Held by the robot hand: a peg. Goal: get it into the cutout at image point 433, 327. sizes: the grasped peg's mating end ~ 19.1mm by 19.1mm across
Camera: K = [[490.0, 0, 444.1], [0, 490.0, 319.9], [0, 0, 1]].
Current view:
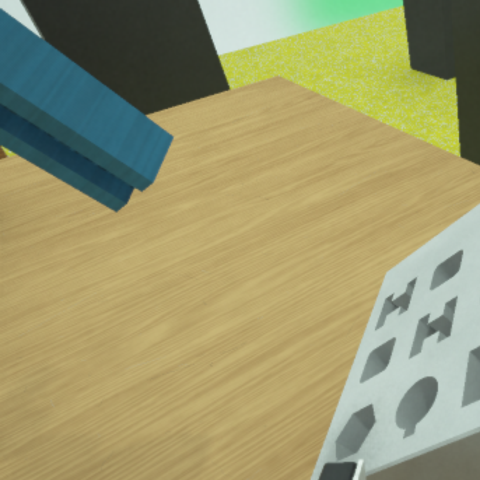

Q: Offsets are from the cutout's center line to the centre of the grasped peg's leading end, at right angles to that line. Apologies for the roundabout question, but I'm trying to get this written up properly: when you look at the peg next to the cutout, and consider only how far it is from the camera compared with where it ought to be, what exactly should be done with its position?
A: Move it closer to the camera

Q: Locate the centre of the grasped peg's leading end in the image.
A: (145, 174)

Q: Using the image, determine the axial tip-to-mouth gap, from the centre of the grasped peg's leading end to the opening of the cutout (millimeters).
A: 93

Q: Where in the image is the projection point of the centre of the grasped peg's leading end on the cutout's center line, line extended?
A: (181, 116)

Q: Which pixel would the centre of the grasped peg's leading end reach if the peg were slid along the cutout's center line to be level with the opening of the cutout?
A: (384, 354)

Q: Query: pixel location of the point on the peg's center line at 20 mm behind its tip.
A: (68, 123)

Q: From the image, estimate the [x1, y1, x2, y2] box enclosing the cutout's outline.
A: [408, 296, 457, 358]

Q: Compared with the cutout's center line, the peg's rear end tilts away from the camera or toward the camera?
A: Toward

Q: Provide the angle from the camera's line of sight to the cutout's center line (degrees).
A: 65

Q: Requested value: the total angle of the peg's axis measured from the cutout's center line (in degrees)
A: 19
